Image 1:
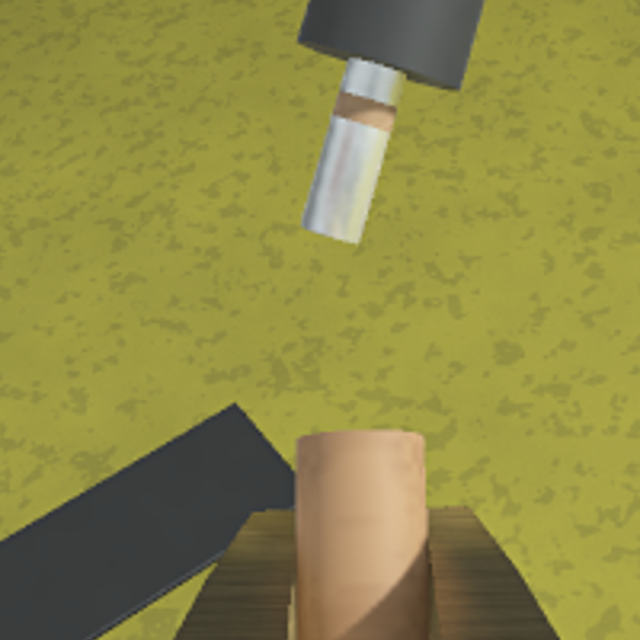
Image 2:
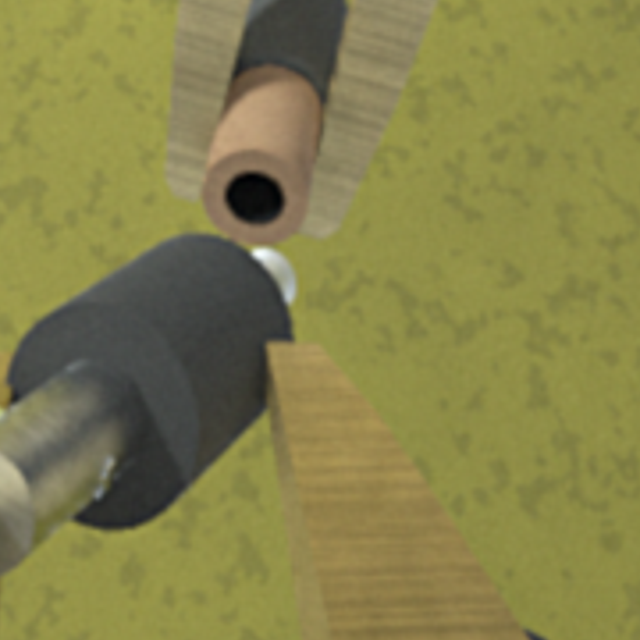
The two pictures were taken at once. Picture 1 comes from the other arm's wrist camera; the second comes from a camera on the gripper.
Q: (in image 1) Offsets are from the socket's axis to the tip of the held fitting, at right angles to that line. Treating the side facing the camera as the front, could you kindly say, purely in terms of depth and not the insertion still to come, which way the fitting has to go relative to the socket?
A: Toward the back

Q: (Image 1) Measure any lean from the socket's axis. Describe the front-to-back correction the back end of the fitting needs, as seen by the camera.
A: Leaning away from the camera

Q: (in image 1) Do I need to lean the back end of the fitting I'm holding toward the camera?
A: No.

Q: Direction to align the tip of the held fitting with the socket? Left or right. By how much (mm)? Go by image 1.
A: 2.5 mm right

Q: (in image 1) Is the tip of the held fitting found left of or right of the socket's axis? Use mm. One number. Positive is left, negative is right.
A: 2.5

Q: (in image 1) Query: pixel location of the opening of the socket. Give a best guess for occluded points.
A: (359, 438)

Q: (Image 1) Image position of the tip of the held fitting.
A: (328, 235)

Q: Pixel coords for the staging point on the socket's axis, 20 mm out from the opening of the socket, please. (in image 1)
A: (355, 211)

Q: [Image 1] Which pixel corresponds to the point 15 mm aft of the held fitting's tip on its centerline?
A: (375, 76)

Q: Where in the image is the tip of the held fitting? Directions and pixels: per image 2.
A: (267, 280)

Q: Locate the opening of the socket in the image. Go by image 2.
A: (254, 198)

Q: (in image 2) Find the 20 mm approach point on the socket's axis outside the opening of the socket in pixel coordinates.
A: (229, 323)

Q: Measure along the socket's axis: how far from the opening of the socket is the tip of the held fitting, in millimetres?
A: 17.0 mm

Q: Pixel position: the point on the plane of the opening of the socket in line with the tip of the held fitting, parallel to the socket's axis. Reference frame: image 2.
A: (285, 177)

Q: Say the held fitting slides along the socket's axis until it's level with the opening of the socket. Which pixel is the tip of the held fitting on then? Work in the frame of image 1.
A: (331, 434)

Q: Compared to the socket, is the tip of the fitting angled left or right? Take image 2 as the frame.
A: Right.

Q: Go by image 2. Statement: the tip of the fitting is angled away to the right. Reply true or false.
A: true
